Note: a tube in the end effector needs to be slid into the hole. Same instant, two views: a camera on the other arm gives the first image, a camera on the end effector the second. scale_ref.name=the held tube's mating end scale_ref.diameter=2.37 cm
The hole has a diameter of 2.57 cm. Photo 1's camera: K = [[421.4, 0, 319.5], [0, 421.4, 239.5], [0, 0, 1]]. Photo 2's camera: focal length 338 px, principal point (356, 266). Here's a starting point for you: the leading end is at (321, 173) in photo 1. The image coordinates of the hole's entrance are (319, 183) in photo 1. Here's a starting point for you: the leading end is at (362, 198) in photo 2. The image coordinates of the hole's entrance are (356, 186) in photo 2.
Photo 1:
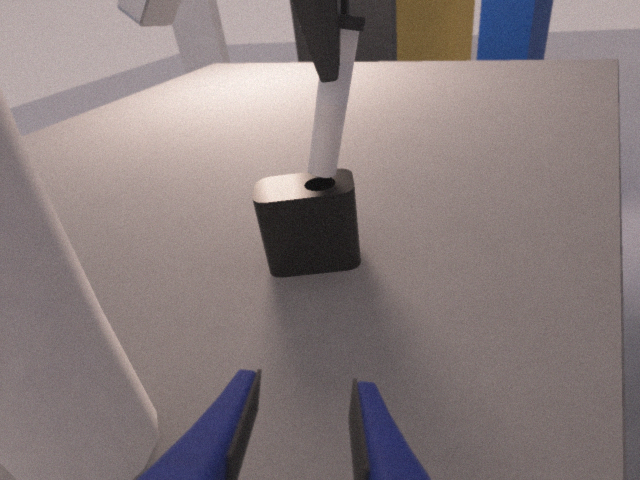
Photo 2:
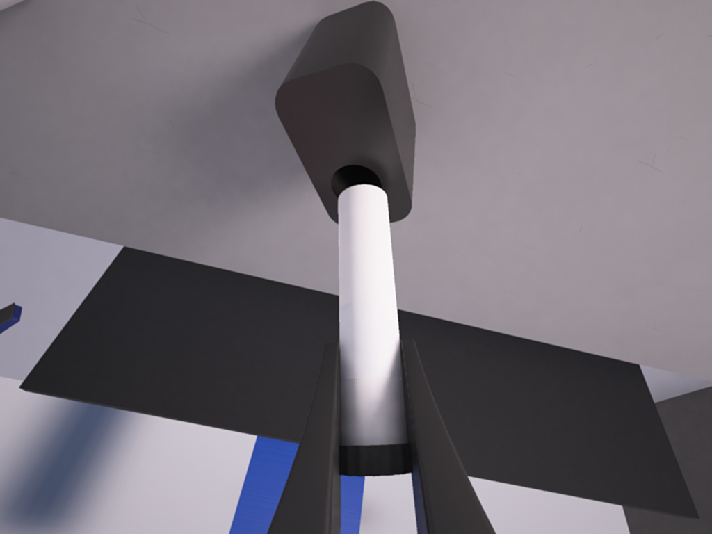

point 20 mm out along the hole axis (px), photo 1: (316, 160)
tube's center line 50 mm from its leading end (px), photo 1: (330, 110)
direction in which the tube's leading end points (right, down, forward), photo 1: [-0.13, 0.87, 0.48]
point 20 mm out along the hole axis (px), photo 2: (350, 214)
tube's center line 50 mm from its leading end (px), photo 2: (367, 294)
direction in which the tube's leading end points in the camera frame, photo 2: [-0.03, -0.90, 0.43]
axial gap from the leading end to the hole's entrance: 7.5 mm
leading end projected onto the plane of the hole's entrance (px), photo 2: (364, 189)
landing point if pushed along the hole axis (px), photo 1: (322, 181)
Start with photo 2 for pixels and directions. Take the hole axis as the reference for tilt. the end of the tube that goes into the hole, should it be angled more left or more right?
right
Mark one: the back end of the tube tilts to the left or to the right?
right
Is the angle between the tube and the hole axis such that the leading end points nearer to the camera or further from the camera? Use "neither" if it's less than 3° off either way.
nearer
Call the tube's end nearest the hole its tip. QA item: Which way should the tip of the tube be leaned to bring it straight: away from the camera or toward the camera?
The tip should be leaned 11° away from the camera.
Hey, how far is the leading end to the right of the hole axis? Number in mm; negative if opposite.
+4.3
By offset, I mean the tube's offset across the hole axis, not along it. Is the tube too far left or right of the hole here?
right
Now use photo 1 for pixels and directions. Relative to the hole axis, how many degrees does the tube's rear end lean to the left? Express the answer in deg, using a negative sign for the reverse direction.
-15
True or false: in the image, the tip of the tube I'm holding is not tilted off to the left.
False
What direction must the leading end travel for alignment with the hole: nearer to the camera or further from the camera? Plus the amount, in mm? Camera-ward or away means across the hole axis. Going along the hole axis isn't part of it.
nearer, 3.5 mm
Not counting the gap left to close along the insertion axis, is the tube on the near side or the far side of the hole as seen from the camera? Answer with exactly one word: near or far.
far
